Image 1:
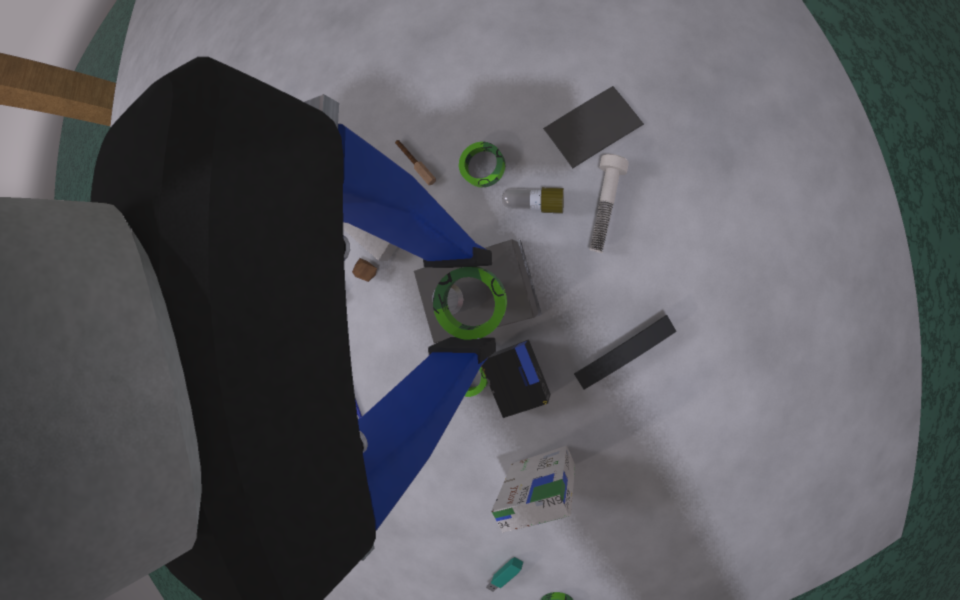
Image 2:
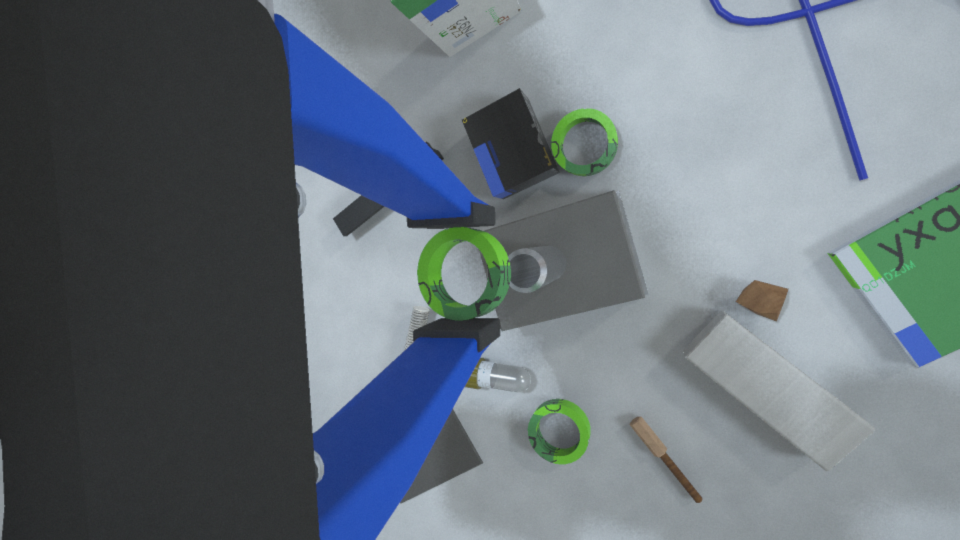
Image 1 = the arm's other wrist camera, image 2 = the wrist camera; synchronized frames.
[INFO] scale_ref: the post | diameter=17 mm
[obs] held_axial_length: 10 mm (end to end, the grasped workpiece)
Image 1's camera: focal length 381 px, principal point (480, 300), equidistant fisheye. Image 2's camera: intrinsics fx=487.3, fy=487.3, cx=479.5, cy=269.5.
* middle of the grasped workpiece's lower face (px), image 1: (472, 301)
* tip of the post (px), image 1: (446, 299)
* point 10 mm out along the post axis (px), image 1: (439, 300)
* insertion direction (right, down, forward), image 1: [0.26, -0.07, 0.96]
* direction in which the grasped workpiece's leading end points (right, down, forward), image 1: [0.15, -0.12, 0.98]
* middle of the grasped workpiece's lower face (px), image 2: (469, 273)
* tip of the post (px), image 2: (523, 271)
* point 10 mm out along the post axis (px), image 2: (517, 273)
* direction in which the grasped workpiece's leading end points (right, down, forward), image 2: [0.42, -0.01, 0.91]
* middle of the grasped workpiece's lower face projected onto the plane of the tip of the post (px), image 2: (480, 270)
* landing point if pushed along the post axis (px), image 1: (478, 299)
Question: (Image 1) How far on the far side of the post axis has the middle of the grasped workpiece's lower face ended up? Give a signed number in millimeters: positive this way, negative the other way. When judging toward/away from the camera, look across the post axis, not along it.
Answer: -17
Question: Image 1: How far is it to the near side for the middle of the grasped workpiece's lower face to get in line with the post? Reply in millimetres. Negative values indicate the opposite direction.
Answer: -17
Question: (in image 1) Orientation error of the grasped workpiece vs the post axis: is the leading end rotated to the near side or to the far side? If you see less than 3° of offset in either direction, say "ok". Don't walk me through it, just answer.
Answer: far side
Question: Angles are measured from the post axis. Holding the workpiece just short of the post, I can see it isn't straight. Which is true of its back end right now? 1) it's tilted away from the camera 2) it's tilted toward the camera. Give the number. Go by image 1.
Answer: 2
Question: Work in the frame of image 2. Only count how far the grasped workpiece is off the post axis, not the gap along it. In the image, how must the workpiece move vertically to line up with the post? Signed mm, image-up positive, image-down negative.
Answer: -4 mm
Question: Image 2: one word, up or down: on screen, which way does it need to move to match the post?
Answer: down
